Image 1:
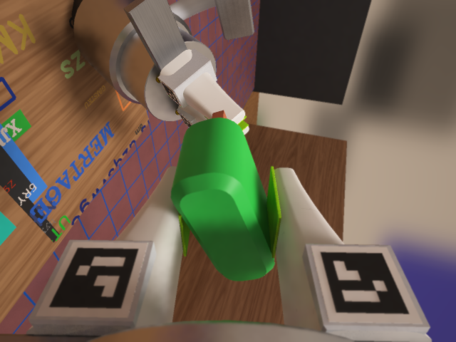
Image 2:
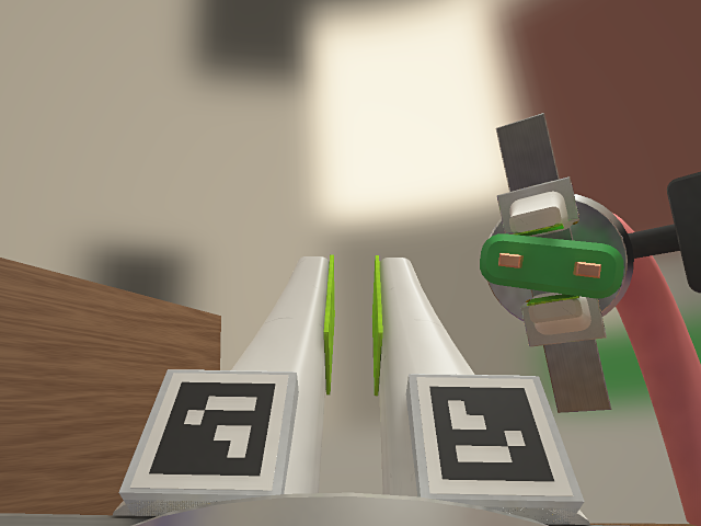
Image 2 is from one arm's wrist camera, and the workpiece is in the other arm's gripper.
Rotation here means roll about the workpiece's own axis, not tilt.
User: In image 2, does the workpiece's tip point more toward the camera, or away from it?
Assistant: Toward
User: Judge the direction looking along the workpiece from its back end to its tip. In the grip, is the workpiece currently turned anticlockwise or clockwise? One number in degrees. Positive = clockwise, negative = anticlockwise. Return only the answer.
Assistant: -18.9
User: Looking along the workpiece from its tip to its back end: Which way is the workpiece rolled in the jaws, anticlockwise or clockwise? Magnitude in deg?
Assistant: 18.9° clockwise
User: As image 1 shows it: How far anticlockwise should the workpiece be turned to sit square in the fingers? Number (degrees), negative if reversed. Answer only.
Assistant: -18.9
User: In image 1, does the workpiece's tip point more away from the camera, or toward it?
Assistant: Away
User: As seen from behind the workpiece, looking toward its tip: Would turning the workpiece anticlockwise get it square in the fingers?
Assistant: No
